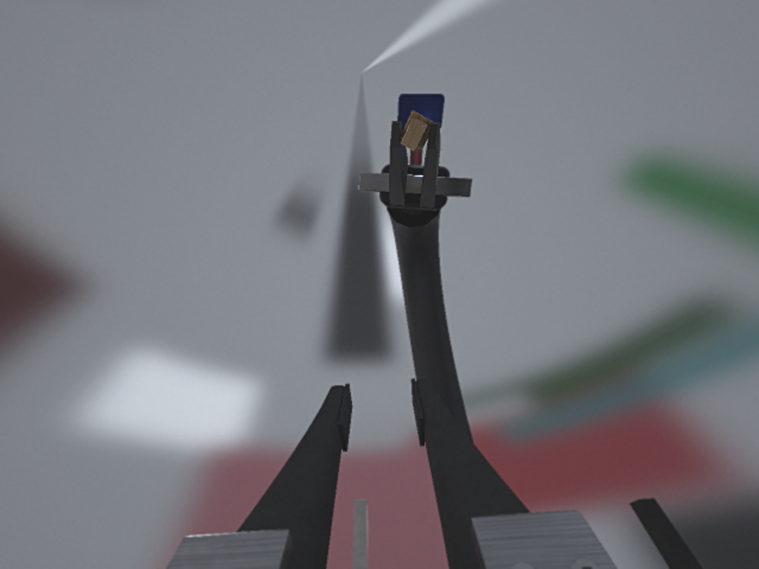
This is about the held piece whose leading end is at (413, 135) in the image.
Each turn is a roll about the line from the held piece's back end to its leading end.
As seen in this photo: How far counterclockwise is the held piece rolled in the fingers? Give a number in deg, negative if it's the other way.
-24
